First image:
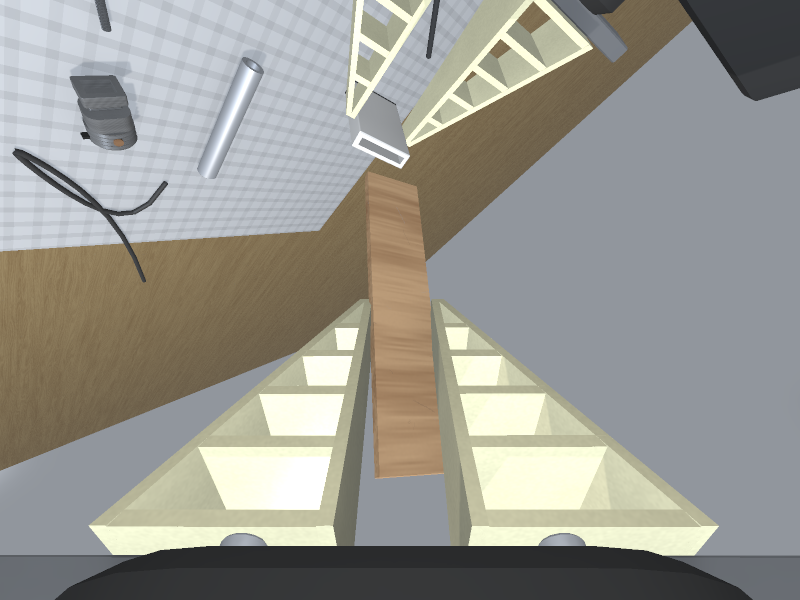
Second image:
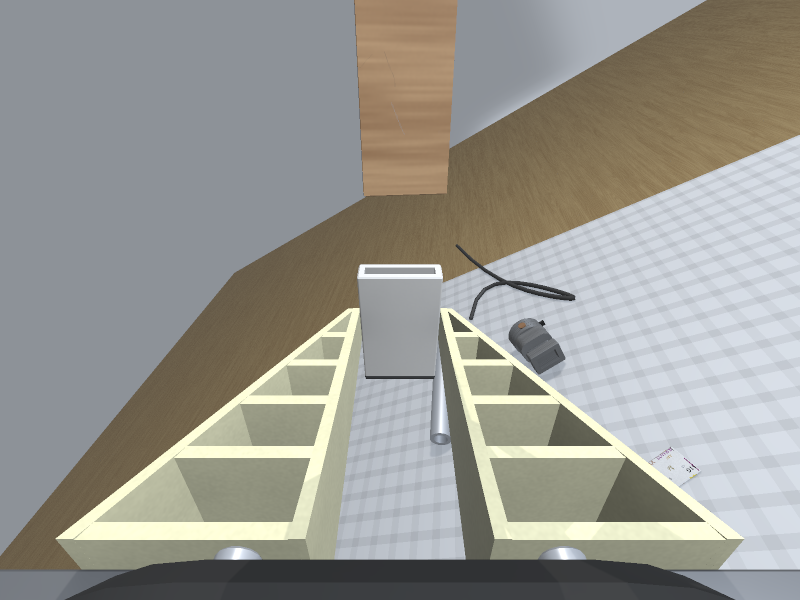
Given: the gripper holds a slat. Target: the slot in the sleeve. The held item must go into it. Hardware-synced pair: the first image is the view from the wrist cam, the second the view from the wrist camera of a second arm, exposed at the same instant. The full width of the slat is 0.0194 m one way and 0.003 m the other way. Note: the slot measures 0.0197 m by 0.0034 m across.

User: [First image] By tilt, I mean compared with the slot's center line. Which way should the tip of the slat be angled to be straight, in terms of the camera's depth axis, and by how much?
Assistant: Away from the camera, 7°
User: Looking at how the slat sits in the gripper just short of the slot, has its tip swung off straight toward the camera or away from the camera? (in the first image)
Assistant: Its tip has swung 7° toward the camera.
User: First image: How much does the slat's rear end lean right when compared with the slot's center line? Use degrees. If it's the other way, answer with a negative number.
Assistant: -6
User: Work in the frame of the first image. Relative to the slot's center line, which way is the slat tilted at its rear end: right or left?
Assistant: left
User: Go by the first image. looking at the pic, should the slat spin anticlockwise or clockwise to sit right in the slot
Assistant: clockwise
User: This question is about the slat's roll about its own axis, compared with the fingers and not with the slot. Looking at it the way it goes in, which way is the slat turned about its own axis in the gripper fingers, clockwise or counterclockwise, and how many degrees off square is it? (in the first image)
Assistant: 27° clockwise
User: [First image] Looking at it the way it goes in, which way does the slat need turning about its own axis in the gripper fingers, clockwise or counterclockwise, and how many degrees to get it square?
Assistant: 27° counterclockwise
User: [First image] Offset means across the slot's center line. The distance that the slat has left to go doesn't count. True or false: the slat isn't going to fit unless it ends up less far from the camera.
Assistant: False
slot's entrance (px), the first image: (381, 151)
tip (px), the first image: (391, 181)
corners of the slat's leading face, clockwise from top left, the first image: (367, 170), (416, 186), (413, 191), (364, 176)
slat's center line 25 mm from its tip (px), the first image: (395, 238)
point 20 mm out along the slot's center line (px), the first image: (388, 183)
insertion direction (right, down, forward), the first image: [-0.15, -0.82, 0.55]
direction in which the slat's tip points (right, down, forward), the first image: [-0.07, -0.90, 0.44]
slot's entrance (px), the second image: (399, 270)
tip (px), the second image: (404, 194)
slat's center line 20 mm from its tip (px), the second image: (405, 96)
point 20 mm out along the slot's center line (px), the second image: (399, 201)
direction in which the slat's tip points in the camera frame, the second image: [0.00, 0.89, 0.46]
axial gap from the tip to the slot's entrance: 23.0 mm
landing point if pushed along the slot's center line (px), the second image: (404, 276)
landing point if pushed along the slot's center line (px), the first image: (383, 144)
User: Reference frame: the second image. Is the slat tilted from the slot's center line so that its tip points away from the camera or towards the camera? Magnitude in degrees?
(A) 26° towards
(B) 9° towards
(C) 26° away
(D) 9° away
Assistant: B
